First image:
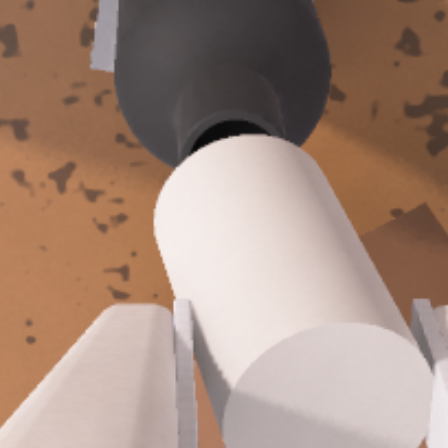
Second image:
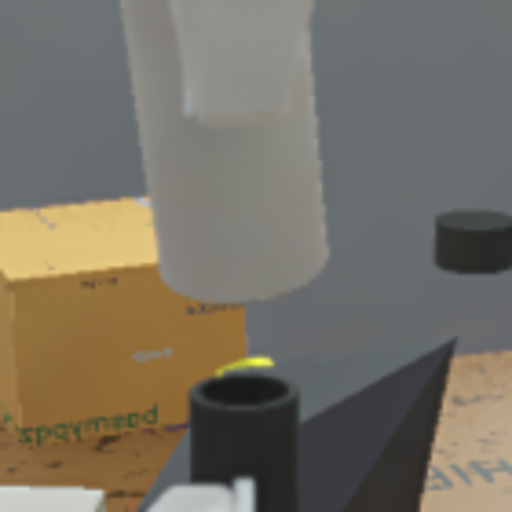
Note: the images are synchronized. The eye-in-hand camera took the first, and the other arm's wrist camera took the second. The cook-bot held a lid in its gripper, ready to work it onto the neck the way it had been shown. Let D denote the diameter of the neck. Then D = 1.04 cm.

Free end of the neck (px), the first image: [234, 163]
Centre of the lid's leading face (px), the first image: [242, 213]
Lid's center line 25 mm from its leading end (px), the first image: [318, 387]
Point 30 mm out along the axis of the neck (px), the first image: [254, 308]
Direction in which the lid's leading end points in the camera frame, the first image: [-0.17, -0.46, 0.87]
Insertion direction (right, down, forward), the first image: [0.00, -0.35, 0.94]
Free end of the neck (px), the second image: [243, 390]
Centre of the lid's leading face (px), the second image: [243, 264]
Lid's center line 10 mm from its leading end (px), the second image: [232, 163]
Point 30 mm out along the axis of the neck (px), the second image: [238, 68]
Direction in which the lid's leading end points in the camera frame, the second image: [0.10, 0.87, 0.49]
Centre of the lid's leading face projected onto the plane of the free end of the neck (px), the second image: [245, 390]
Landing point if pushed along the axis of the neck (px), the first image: [234, 161]
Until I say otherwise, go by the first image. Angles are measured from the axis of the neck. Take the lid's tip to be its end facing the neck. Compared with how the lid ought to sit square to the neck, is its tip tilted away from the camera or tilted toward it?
Toward it
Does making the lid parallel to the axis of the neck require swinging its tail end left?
Yes
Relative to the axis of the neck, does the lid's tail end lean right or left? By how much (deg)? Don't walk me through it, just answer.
Right, 8°
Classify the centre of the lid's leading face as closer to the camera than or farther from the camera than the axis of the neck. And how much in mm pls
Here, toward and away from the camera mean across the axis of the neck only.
Closer, 0.2 mm
